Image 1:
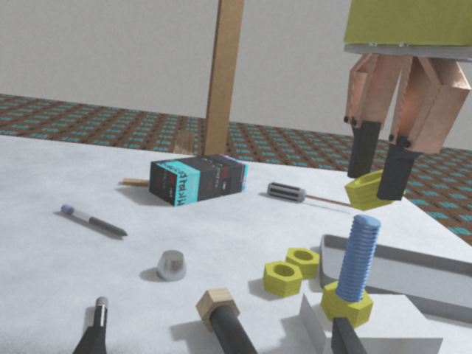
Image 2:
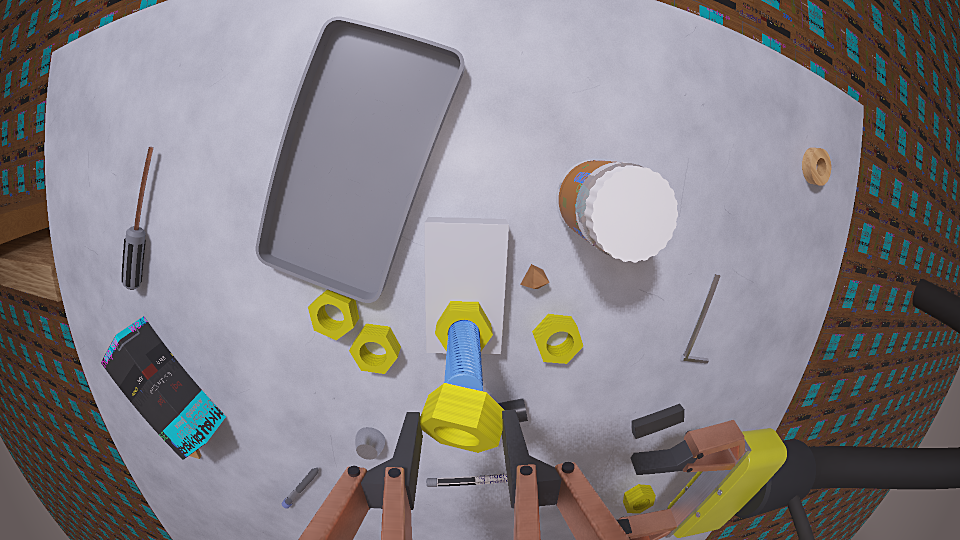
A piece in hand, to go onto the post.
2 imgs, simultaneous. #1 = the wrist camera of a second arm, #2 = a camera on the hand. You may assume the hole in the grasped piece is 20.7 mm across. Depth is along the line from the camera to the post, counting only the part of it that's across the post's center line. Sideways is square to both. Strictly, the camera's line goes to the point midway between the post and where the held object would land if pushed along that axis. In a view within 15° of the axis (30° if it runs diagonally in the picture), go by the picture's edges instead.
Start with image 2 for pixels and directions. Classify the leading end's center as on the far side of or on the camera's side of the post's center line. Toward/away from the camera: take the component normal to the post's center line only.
camera's side

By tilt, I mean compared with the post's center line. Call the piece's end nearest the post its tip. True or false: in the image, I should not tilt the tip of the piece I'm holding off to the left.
False

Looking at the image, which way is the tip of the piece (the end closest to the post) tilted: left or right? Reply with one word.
right

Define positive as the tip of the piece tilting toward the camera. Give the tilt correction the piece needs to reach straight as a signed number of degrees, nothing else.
-28

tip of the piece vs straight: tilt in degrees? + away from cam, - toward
-28°
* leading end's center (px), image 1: [378, 200]
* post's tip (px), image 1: [367, 219]
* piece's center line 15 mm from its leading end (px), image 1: [370, 180]
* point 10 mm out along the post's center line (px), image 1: [371, 206]
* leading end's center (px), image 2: [467, 403]
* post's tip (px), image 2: [463, 390]
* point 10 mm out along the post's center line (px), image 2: [463, 402]
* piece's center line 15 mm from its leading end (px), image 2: [457, 432]
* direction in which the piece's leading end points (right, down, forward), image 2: [0.24, -0.70, 0.68]
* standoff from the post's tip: 15 mm
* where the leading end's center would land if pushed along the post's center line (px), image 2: [466, 384]
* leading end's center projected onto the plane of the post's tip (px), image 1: [372, 220]
